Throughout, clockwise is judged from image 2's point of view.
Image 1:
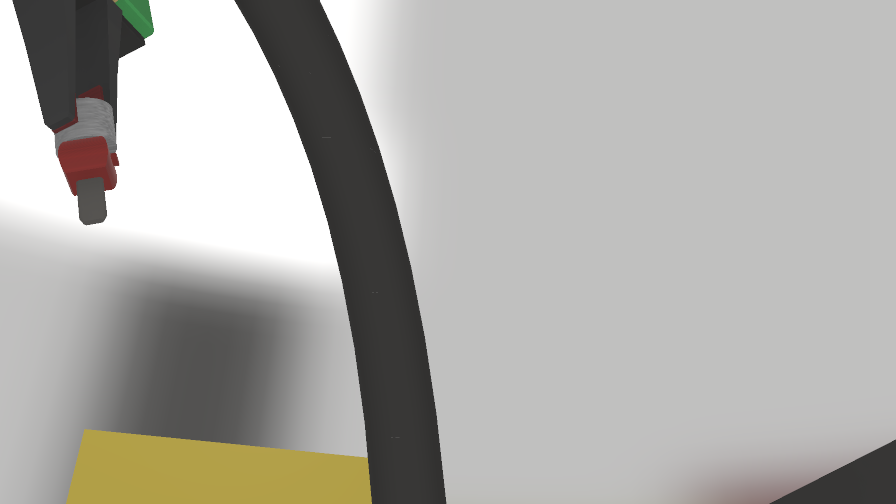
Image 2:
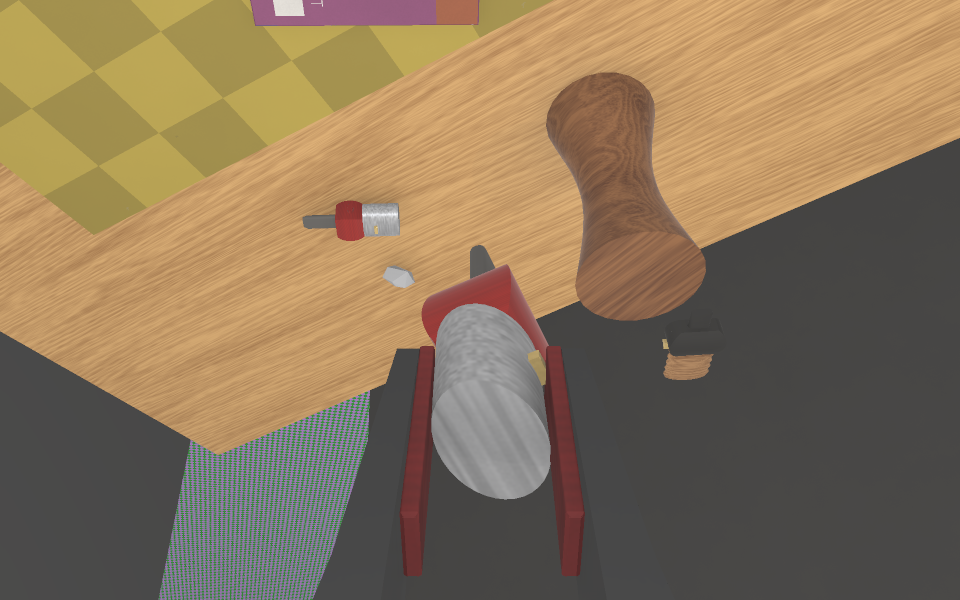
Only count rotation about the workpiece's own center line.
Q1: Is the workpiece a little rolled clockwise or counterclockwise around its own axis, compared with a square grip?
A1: Counterclockwise
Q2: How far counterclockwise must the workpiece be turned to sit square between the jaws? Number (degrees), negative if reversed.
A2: -25
